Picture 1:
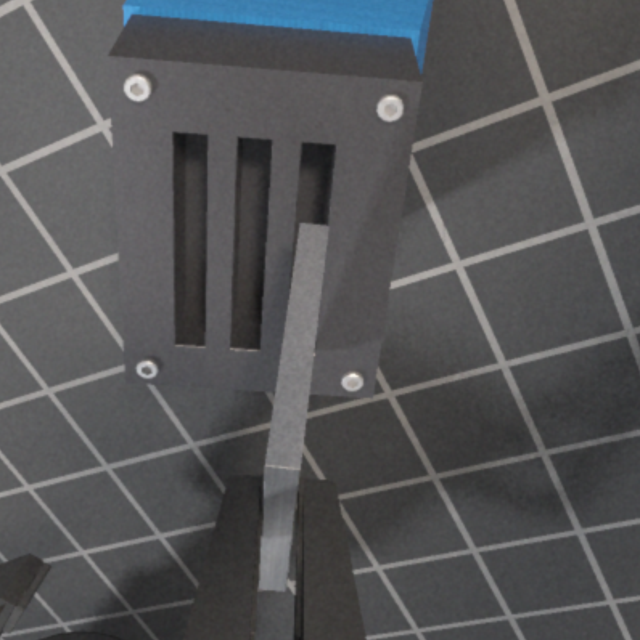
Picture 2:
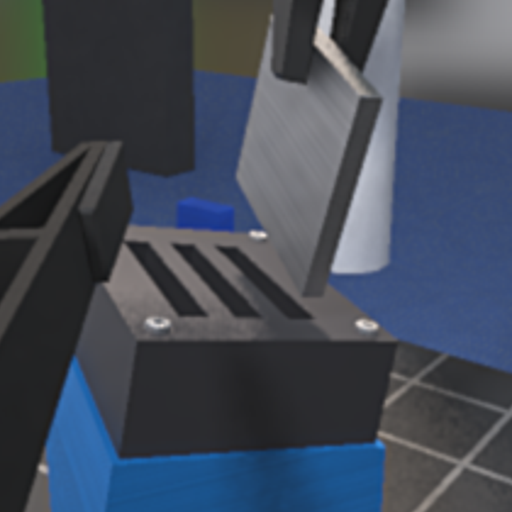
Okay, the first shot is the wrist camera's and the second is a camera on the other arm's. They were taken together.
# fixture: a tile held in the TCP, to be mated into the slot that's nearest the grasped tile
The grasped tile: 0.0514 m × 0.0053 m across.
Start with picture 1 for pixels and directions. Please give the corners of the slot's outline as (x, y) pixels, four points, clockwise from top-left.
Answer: (302, 142), (336, 145), (314, 354), (285, 352)
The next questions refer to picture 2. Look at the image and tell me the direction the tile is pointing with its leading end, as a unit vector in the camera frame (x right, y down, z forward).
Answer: [-0.25, 0.83, 0.49]
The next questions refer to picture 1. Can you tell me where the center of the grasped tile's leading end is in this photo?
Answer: (306, 308)
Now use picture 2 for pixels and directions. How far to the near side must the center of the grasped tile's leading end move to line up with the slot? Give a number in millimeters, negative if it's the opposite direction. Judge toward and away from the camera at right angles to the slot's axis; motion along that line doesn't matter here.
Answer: -4
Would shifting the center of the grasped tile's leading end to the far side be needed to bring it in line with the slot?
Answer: yes
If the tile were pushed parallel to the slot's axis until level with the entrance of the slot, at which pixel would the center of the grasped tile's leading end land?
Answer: (265, 284)
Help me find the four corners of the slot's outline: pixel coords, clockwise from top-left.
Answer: (214, 245), (237, 246), (316, 318), (288, 318)
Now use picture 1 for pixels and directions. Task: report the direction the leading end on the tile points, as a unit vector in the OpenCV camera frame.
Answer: [0.09, -0.78, 0.62]
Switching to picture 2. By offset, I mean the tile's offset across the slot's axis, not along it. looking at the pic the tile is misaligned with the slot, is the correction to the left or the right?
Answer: to the left
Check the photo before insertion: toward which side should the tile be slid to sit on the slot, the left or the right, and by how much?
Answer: The left, 2 mm
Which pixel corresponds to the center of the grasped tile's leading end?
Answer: (275, 232)
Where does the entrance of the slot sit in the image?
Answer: (260, 278)
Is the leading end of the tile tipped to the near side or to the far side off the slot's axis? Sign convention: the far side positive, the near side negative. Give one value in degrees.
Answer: 17
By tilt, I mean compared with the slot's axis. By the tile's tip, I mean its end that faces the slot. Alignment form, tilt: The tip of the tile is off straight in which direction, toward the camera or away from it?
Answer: The tip is off straight by 17° away from the camera.
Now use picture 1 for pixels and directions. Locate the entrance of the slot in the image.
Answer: (308, 257)
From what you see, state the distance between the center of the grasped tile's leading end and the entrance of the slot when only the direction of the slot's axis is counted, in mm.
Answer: 13 mm
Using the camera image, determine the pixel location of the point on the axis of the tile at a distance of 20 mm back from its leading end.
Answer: (295, 391)
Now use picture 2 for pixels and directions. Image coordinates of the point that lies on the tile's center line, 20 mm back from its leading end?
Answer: (294, 161)
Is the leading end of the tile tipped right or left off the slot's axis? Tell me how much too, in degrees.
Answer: left, 3°
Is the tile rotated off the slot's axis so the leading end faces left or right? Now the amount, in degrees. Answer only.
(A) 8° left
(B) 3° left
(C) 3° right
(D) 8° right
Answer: B
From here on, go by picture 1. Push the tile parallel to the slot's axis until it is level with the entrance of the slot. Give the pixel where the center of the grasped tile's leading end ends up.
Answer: (307, 273)
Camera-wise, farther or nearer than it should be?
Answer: Farther
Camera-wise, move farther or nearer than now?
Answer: Nearer
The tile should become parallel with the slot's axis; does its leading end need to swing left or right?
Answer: left
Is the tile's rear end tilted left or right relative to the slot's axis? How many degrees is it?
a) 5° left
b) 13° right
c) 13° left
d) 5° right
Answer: a
